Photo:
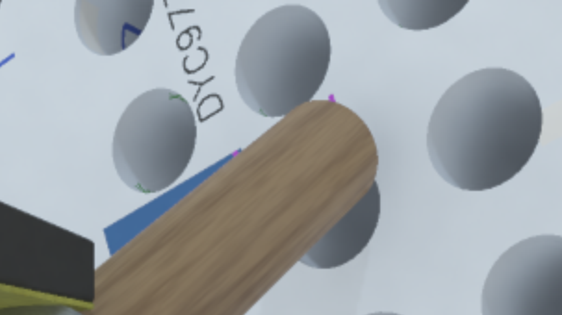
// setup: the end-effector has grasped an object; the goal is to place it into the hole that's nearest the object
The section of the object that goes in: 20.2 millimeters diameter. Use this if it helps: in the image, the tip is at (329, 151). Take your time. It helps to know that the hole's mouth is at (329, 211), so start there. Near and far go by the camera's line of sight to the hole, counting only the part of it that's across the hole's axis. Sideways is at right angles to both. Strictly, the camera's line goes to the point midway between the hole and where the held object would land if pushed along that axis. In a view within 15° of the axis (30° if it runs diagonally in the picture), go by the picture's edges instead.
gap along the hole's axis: 7.1 mm
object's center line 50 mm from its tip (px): (203, 265)
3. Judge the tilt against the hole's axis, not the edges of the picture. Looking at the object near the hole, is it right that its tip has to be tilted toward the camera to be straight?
Yes
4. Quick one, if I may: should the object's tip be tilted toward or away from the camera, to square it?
Toward
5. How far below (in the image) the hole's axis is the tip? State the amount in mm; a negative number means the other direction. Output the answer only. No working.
-9.8
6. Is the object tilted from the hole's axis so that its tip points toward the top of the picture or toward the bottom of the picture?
up
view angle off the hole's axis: 31.2°
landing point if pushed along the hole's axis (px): (347, 160)
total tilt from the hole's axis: 33.7°
